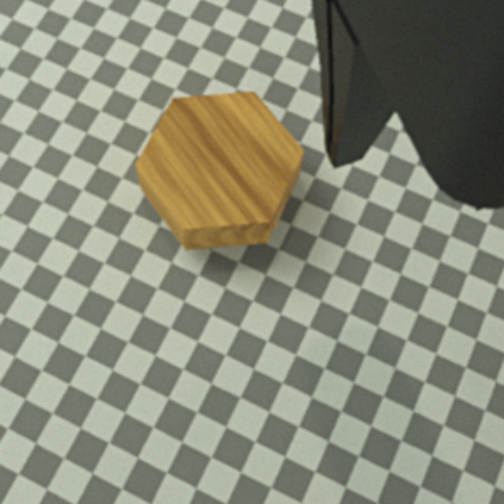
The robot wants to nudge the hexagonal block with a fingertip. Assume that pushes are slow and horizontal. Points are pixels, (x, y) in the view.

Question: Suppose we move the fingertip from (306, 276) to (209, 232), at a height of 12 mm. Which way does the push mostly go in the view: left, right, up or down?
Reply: left

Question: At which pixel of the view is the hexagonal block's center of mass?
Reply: (220, 170)

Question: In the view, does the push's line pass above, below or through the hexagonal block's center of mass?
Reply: Below it

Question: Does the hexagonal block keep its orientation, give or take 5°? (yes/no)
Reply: no
